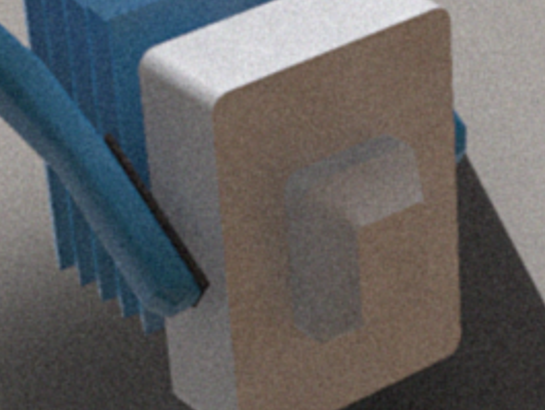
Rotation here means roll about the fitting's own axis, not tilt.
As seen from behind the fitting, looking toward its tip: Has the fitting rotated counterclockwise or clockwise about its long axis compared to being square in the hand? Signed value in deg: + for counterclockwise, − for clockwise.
+4.8
